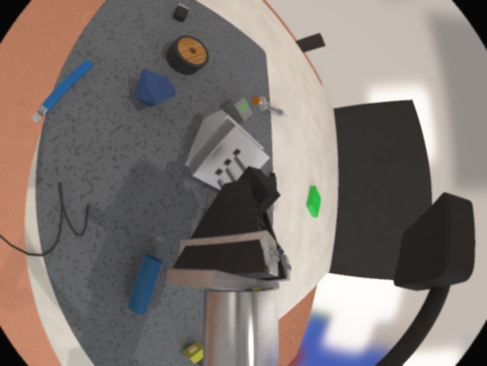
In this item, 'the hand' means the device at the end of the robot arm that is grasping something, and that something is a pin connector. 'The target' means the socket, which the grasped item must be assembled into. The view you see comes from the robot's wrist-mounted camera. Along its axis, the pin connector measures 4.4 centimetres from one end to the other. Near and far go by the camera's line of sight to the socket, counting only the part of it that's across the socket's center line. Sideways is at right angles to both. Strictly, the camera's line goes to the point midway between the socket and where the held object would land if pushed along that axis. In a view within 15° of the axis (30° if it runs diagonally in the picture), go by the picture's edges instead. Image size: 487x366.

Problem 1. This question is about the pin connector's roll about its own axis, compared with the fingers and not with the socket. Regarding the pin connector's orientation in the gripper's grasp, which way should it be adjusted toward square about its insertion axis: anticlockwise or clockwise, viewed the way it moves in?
Clockwise
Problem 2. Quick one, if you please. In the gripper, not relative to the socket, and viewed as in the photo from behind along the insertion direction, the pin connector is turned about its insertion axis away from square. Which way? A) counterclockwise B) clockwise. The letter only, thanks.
A
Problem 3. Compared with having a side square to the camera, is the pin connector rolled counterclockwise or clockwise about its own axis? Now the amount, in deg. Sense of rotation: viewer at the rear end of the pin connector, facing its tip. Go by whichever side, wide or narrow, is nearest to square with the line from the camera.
counterclockwise, 32°
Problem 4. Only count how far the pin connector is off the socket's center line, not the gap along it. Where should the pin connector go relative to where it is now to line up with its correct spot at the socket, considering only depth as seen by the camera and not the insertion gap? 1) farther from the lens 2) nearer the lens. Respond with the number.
1
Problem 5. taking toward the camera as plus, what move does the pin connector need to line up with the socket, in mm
-9.1 mm
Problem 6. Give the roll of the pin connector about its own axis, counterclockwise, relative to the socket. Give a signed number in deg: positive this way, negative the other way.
12
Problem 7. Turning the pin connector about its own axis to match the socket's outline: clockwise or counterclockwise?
clockwise
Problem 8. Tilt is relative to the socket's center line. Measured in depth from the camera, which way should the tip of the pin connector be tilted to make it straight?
Away from the camera
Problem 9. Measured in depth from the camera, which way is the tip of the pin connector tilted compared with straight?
Toward the camera
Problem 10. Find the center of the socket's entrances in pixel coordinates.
[227, 162]
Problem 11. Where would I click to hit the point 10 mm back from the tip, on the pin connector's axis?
[233, 178]
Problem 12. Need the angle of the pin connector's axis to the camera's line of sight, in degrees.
51°
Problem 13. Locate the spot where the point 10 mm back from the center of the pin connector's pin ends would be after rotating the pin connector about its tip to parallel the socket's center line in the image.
[232, 176]
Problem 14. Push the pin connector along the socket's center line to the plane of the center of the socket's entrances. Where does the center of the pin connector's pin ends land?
[220, 157]
